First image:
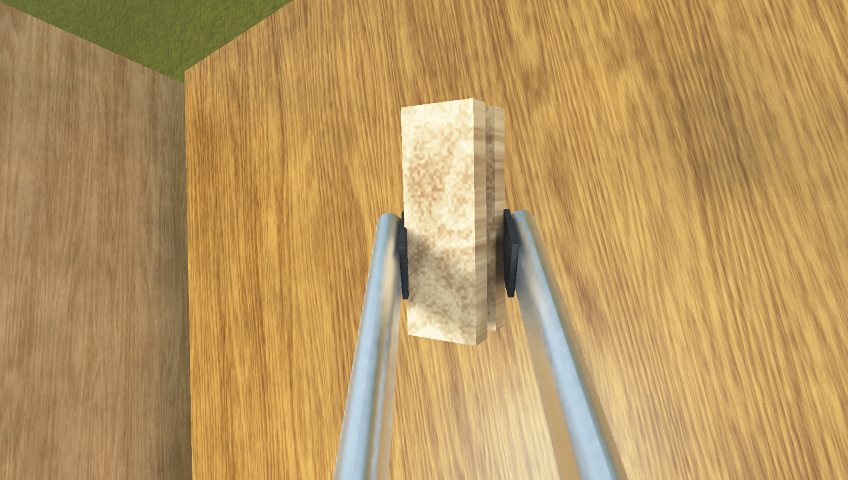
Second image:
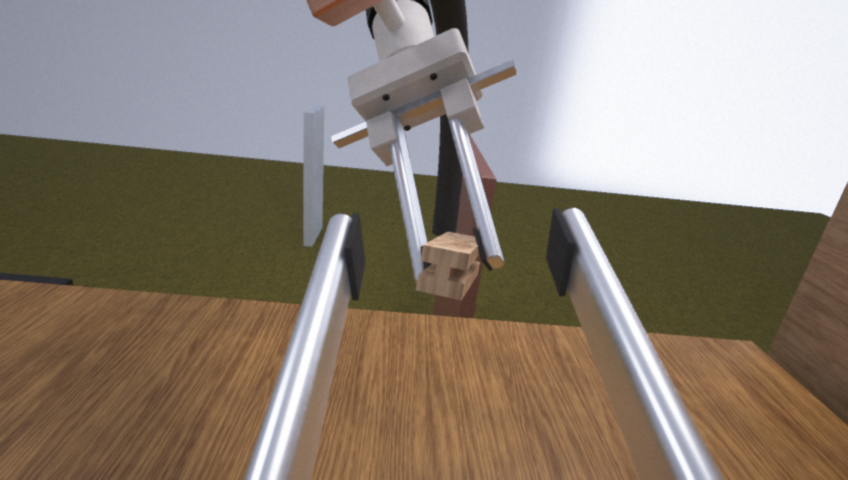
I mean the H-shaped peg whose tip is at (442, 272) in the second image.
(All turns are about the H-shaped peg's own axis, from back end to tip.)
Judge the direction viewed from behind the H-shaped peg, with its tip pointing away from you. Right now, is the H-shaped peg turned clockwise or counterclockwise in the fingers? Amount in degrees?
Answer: 29° counterclockwise
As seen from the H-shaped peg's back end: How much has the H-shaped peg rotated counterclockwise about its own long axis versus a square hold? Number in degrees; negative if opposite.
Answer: 29
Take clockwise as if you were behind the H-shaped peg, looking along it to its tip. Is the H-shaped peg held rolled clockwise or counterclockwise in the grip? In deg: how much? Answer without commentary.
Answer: 29° counterclockwise
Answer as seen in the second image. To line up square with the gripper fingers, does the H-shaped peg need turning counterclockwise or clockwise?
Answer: counterclockwise
